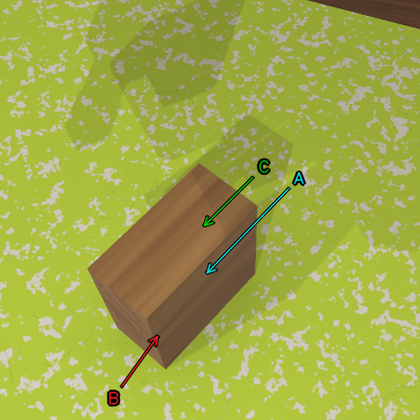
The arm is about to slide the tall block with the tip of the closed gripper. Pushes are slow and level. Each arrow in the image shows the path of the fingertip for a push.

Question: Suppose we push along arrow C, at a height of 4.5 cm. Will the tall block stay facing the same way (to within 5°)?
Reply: Yes
